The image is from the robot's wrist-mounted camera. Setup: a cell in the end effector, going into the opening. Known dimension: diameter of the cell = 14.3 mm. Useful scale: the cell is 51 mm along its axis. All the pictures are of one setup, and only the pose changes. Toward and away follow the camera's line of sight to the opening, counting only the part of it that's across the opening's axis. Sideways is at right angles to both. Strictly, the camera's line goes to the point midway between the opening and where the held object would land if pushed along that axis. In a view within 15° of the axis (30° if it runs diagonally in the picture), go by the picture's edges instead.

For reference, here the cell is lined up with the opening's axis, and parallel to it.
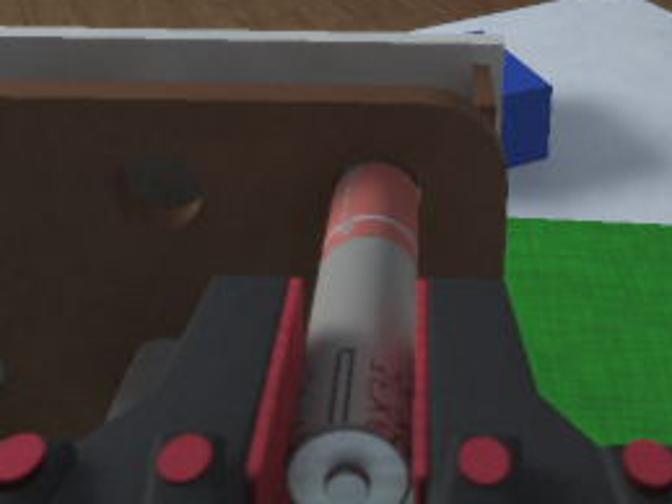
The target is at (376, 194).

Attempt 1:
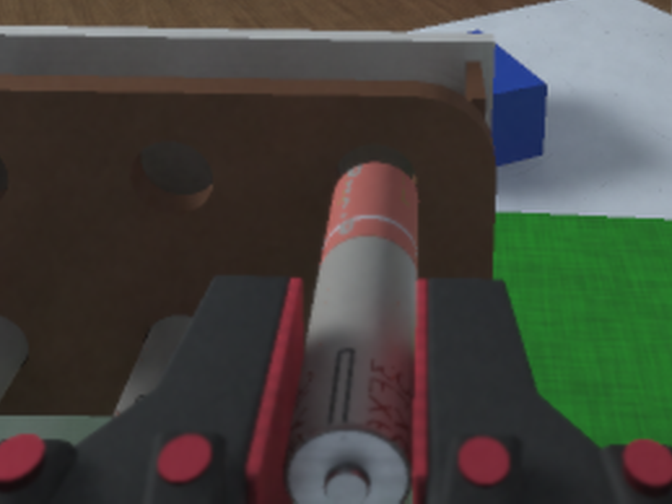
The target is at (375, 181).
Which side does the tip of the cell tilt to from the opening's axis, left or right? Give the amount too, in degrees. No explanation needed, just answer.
0°
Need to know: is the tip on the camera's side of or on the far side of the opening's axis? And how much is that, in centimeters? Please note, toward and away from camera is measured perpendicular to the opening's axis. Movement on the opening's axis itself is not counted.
Camera's side, 0.4 cm
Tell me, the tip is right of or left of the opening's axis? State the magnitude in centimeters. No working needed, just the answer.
Right, 0.1 cm

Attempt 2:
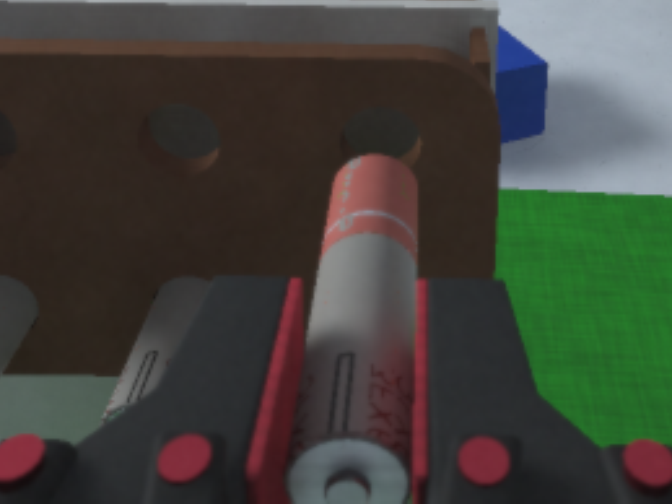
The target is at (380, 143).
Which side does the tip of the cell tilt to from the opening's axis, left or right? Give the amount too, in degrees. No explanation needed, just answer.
0°
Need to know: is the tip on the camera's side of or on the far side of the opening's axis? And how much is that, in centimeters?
0.0 cm

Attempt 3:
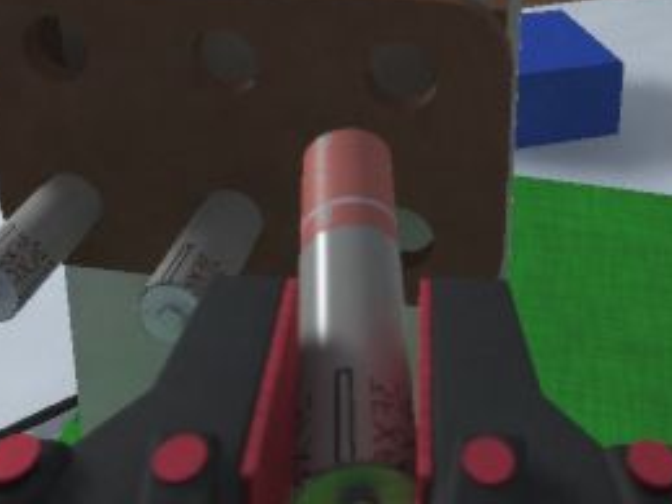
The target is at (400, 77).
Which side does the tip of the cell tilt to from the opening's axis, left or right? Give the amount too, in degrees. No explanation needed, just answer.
Left, 19°
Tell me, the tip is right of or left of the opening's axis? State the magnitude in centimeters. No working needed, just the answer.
Left, 0.3 cm

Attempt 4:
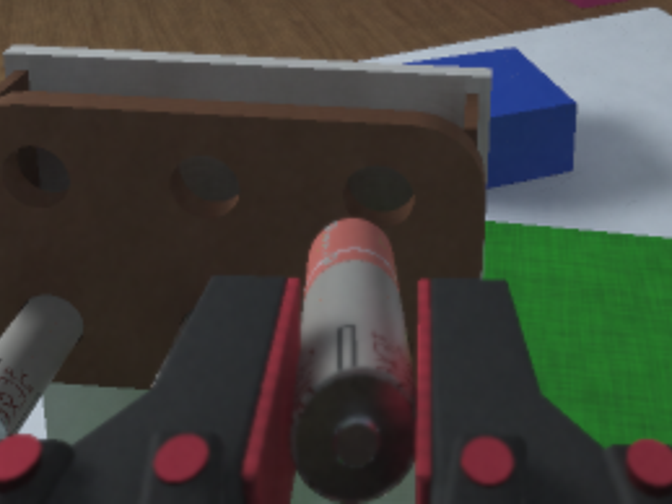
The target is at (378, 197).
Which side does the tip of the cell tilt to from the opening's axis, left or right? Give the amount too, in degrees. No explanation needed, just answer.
Left, 6°
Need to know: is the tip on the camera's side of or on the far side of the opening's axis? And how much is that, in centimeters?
Camera's side, 0.9 cm
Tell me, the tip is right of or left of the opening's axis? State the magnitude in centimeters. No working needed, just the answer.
Left, 0.2 cm

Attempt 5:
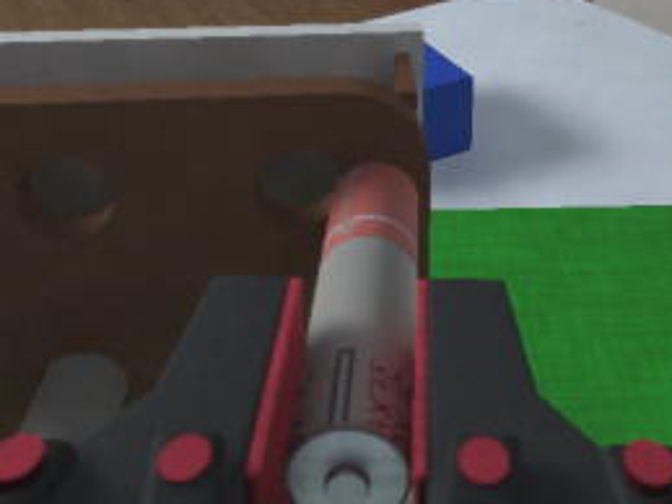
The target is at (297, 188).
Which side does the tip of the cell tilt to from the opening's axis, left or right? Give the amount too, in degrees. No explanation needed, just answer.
Right, 6°
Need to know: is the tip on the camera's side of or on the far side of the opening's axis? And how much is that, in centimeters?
Far side, 0.2 cm
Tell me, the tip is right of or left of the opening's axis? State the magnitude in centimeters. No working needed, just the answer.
Right, 1.3 cm

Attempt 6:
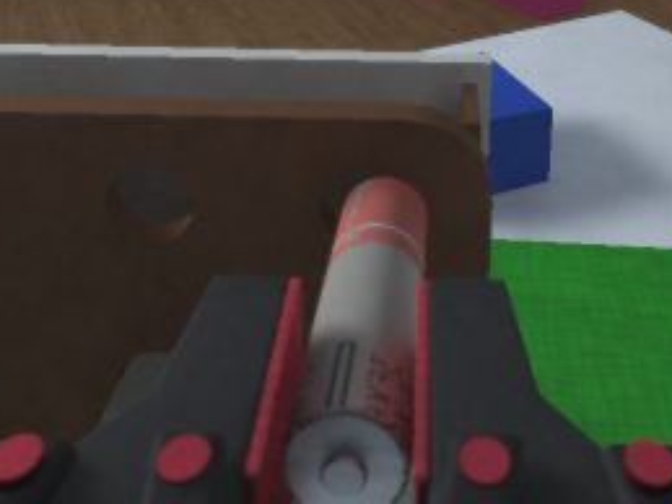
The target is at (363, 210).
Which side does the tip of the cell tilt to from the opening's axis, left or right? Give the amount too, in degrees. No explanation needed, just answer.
Right, 2°
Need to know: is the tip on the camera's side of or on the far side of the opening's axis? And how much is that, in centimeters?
Camera's side, 0.2 cm
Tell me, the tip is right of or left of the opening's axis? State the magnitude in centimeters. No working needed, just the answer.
Right, 0.4 cm

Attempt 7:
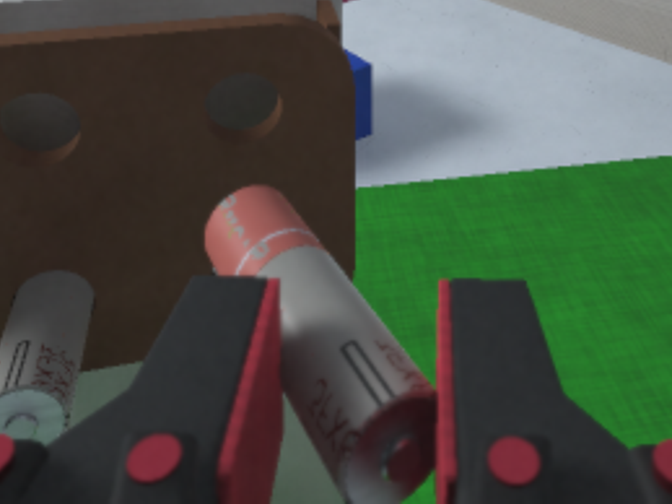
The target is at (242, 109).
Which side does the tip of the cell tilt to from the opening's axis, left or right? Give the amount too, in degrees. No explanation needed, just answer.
Left, 17°
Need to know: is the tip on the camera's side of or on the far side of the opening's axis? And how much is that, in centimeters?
Far side, 0.5 cm
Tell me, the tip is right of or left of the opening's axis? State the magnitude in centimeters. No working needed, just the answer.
Left, 0.1 cm
